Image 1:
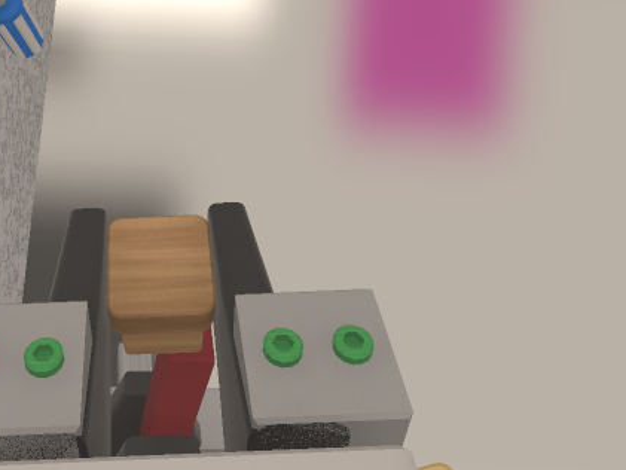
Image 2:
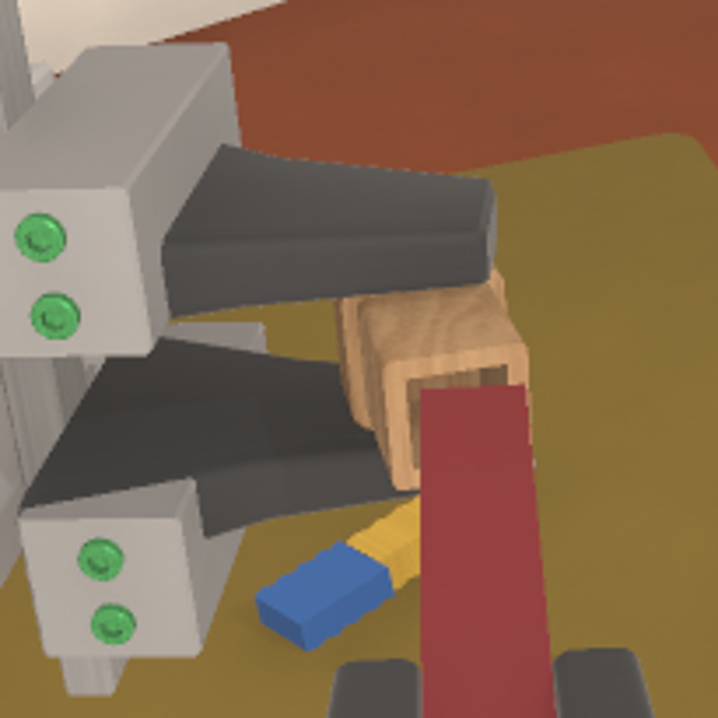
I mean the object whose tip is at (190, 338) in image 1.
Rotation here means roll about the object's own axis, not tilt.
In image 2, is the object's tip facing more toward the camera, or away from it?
Away
